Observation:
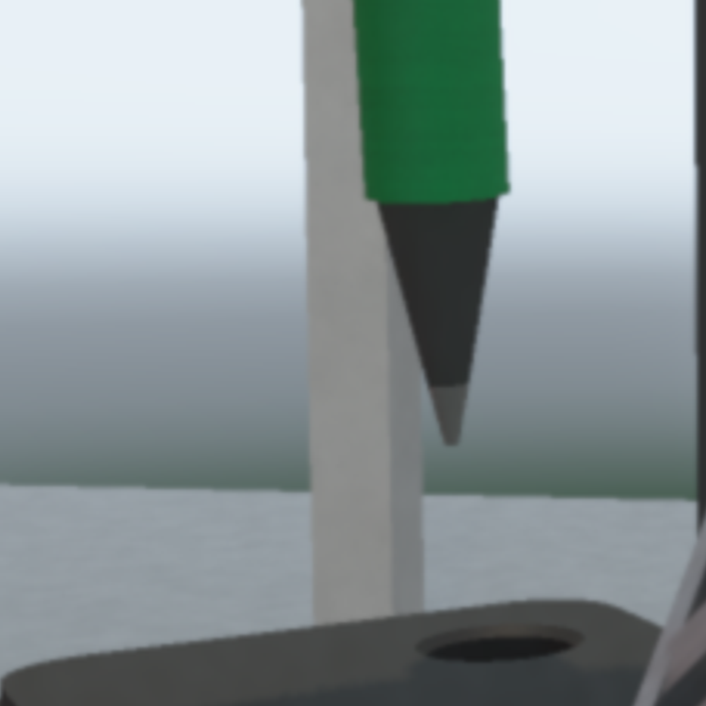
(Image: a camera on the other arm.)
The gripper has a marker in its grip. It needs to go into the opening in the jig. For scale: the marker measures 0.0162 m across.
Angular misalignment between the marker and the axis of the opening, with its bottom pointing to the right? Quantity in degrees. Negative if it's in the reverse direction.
+2
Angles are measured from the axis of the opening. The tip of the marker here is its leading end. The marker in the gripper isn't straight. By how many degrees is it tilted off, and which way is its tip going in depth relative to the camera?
4°, tip away from the camera
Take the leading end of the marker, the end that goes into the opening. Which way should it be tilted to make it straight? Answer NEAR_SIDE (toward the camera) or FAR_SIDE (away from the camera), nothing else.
NEAR_SIDE
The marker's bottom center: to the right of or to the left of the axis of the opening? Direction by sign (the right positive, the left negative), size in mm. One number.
-5.2
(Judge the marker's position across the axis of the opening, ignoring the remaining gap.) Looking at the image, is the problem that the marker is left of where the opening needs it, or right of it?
It's left of it.
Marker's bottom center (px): (451, 444)
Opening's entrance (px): (500, 642)
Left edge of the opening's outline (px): (425, 646)
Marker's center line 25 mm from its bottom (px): (440, 234)
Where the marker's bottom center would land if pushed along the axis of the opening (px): (454, 644)
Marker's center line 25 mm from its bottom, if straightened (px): (448, 233)
